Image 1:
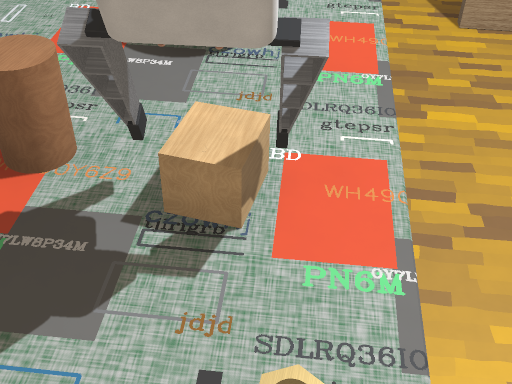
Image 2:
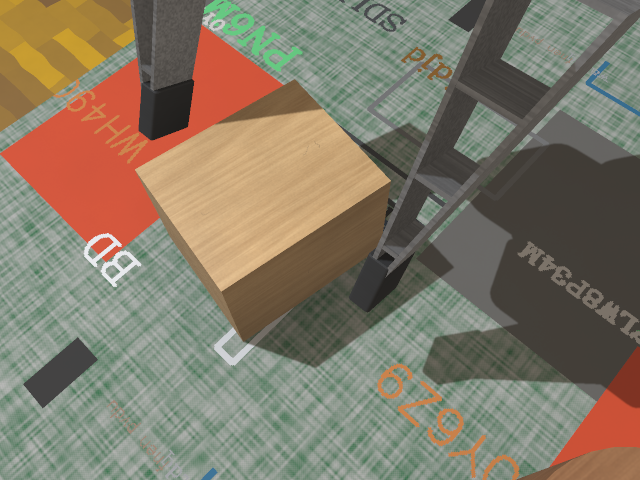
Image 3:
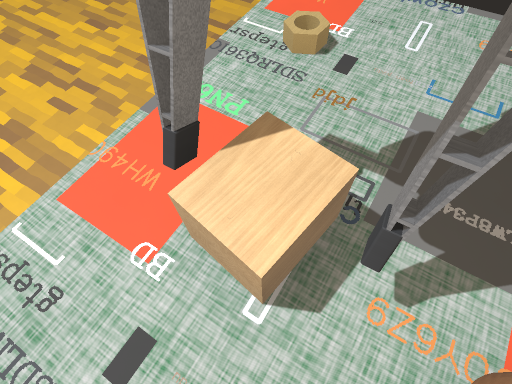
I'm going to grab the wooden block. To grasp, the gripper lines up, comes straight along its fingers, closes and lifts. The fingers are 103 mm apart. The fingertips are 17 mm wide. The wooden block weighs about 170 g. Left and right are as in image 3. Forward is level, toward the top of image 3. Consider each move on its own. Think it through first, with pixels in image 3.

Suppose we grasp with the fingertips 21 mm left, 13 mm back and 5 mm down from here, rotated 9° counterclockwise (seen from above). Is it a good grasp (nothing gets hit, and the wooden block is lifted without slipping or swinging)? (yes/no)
Open fingertips: (139, 198) and (325, 265)
Their height above the table: 47 mm
Way in: clear.
The fingers overlap it by 16 mm from their tips.
Width at the pads: 72 mm
Once gripped, the pads press on it about 10° from head-on.
Weight: about 170 g
Center of mass: (264, 207)
The pads can hold that.
Answer: yes

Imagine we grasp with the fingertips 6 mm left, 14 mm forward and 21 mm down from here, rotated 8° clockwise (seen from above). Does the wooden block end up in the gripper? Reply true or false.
Open fingertips: (195, 157) and (331, 249)
Their height above the table: 30 mm
Way in: clear.
The fingers overlap it by 34 mm from their tips.
Width at the pads: 63 mm
Once gripped, the pads press on it head-on.
Weight: about 170 g
Center of mass: (264, 207)
The pads can hold that.
Answer: true
